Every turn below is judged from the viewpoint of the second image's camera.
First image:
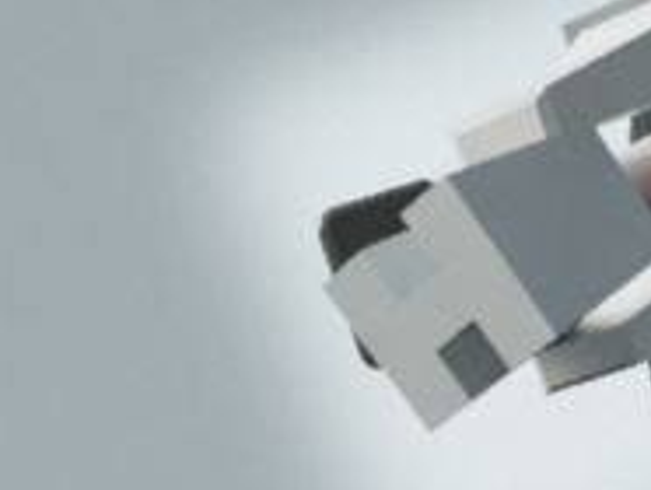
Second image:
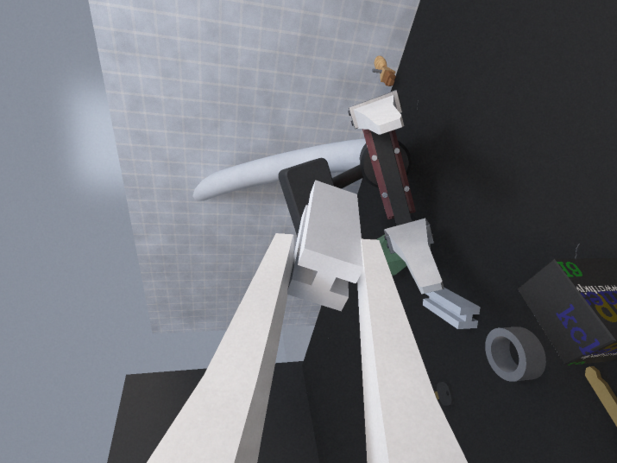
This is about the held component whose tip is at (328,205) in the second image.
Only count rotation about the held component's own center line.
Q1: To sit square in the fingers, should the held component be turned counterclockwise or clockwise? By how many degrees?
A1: 17° counterclockwise

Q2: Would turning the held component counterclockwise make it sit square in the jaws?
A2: Yes
